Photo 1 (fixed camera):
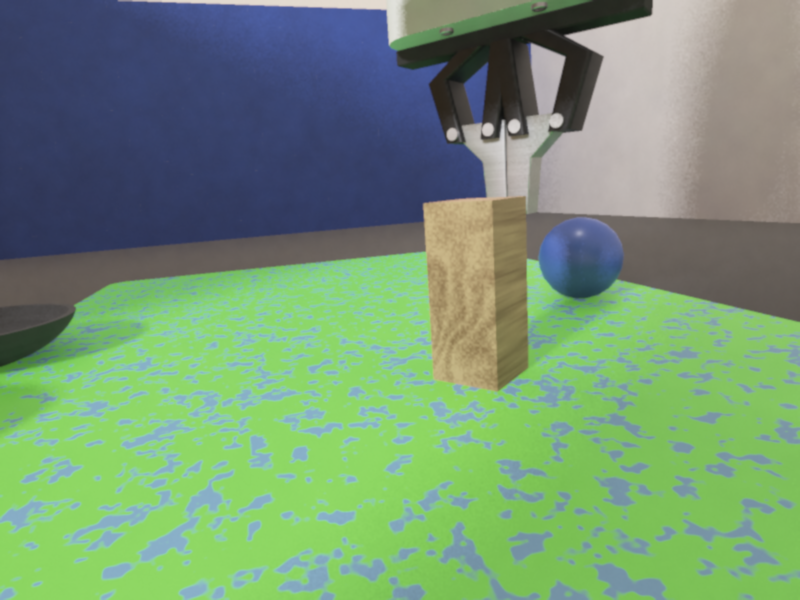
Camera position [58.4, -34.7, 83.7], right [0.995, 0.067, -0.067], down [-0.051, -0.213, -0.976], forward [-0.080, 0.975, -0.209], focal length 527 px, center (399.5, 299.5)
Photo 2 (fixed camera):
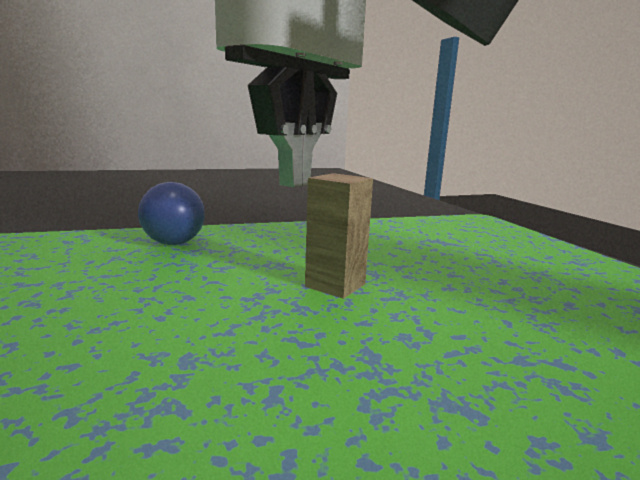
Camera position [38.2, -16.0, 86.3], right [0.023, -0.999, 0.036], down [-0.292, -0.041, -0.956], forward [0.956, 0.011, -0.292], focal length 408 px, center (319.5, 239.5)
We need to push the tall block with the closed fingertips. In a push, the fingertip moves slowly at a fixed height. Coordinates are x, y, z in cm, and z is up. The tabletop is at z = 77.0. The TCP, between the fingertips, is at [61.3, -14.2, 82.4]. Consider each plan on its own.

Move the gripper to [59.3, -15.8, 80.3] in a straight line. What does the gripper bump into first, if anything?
The tall block

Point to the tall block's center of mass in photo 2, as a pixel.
[338, 233]

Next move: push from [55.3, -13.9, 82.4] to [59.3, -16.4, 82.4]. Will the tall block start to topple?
Yes

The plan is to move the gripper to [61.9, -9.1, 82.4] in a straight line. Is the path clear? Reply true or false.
true
